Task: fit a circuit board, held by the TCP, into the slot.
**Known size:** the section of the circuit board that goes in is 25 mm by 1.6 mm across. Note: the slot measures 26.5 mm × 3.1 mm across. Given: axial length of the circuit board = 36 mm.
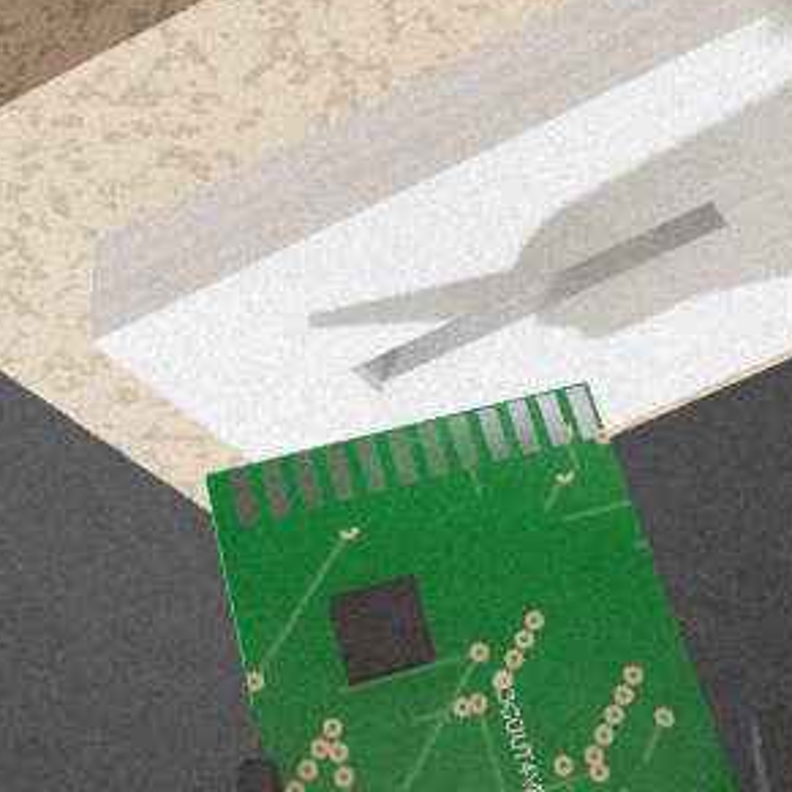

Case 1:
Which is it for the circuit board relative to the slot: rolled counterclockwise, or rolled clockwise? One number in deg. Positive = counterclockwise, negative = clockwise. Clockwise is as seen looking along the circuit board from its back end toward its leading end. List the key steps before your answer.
Across its leading end, its midline runs from (204, 477) to (585, 384)
Matched to the slot, that would run from (239, 516) to (568, 340)
So it's rolled about 32° clockwise
Answer: -32

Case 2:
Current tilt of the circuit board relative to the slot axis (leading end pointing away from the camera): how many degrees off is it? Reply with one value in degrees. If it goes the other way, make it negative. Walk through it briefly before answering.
If it were straight, the circuit board would be seen about 57° from end-on
It's seen about 65° from end-on
Its back end leans 65 - 57 = 8° away from the camera, so its leading end points towards the camera
Answer: -8

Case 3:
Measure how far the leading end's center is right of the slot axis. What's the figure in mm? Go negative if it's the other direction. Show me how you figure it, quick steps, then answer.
Leading end at (400, 429), slot at (542, 301)
Gap along the axis ≈ 6.9 mm
Pushed straight in, it lands at (390, 341)
Its miss has a component of 157.0 px left
Scale that way ≈ 15.12 px/mm
Offset = 157.0 / 15.12 = 10.4 mm
Answer: -10.4

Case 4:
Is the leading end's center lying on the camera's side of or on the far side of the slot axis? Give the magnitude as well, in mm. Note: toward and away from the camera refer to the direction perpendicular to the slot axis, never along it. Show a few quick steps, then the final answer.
Leading end at (400, 429), slot at (542, 301)
Gap along the axis ≈ 6.9 mm
Pushed straight in, it lands at (390, 341)
Its miss has a component of 13.3 px away from the camera
Scale that way ≈ 9.0 px/mm
Offset = 13.3 / 9.0 = 1.5 mm
Answer: 1.5 mm to the far side

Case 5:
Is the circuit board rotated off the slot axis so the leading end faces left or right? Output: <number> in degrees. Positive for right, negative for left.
-8

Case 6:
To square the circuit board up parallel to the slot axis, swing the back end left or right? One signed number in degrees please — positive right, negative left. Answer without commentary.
-8

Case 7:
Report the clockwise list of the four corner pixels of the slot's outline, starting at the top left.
(360, 369), (711, 207), (731, 231), (384, 390)

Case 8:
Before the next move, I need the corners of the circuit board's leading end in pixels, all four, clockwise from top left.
(204, 471), (587, 379), (584, 390), (205, 483)

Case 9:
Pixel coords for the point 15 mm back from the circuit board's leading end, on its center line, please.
(466, 657)

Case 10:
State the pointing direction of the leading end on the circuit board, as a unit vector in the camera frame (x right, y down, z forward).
[-0.30, -0.74, 0.60]

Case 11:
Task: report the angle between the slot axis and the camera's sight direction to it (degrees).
54

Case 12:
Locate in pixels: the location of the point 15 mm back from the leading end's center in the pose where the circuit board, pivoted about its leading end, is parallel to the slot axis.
(427, 652)
